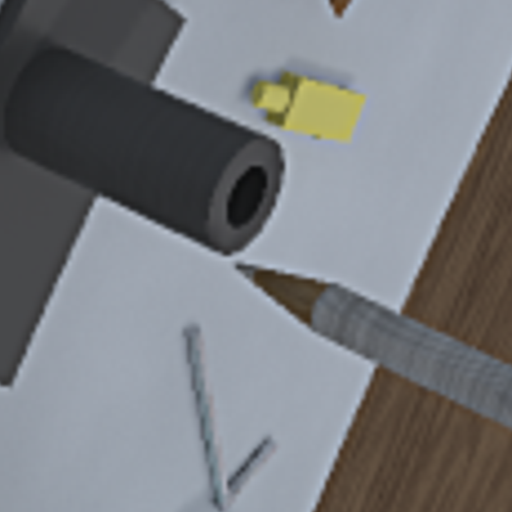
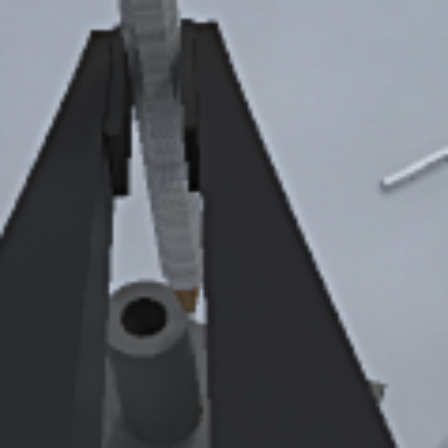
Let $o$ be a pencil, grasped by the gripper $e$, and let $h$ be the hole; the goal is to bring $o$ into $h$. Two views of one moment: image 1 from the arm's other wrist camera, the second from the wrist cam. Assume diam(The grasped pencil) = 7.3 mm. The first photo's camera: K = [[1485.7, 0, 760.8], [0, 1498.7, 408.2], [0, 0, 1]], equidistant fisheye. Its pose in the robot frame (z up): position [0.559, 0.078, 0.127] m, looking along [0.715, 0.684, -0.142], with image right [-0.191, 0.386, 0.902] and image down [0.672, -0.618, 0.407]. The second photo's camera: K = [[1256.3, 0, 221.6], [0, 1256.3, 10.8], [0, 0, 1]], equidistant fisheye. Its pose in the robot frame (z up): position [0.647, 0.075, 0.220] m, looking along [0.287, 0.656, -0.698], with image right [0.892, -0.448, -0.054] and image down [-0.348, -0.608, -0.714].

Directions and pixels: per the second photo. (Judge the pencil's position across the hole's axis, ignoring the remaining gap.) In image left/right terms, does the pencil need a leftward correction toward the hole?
Yes
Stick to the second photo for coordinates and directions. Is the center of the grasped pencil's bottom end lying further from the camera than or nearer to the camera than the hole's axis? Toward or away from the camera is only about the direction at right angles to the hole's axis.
Nearer
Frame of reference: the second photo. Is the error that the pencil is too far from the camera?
No
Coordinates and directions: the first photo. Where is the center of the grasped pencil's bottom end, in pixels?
(235, 264)
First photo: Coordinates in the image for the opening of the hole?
(246, 196)
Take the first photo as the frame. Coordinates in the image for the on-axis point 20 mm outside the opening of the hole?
(379, 258)
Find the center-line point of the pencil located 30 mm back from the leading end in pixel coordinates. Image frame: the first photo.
(437, 362)
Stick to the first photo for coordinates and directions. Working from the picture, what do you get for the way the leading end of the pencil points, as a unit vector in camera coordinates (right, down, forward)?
[-0.90, -0.41, 0.14]
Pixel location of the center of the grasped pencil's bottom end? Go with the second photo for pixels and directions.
(191, 318)
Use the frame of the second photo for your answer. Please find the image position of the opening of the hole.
(144, 317)
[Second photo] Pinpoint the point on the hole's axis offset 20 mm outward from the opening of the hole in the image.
(131, 252)
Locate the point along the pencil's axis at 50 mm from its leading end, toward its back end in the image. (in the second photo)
(164, 129)
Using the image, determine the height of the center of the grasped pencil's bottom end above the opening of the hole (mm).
1.5 mm
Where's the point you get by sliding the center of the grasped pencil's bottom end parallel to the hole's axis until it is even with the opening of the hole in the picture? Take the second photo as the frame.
(191, 323)
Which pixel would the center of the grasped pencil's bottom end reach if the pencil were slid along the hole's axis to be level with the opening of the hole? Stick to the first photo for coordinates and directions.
(225, 260)
